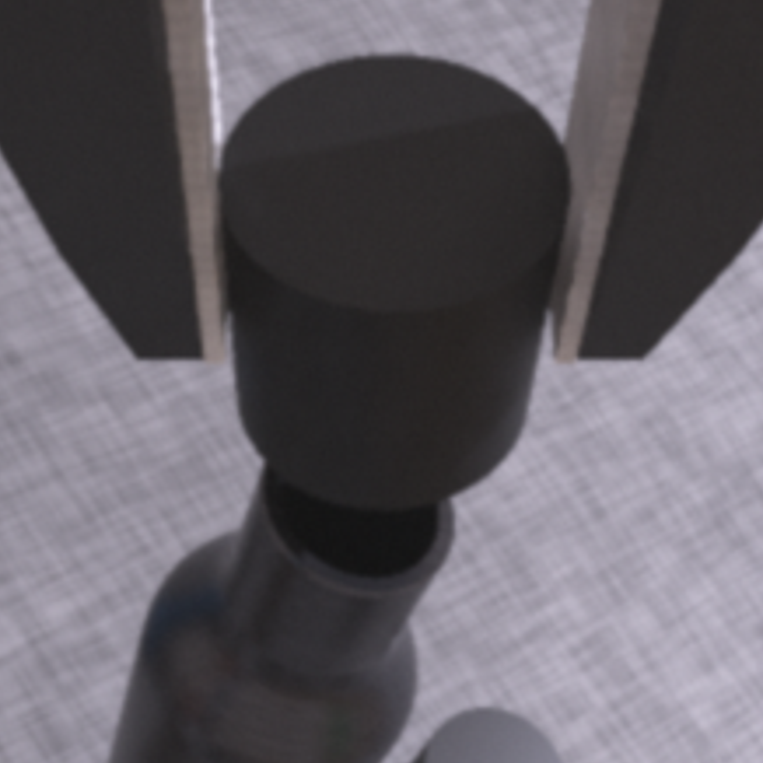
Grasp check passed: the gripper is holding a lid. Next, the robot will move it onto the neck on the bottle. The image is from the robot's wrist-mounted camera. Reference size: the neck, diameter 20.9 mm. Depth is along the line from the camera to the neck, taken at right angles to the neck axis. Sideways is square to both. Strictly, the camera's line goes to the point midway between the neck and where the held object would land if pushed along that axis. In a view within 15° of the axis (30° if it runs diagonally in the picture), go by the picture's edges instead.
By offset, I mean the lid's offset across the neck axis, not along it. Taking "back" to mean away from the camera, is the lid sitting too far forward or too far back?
too far back
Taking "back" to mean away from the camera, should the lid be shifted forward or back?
forward
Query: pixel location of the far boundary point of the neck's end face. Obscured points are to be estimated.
(394, 430)
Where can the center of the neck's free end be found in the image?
(360, 502)
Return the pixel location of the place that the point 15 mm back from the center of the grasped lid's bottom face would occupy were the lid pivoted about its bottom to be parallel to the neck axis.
(438, 269)
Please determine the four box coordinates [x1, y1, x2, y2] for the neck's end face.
[263, 416, 453, 591]
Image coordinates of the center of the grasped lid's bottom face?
(382, 392)
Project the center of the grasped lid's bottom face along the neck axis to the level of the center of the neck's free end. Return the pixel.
(349, 465)
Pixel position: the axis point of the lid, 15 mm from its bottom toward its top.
(390, 252)
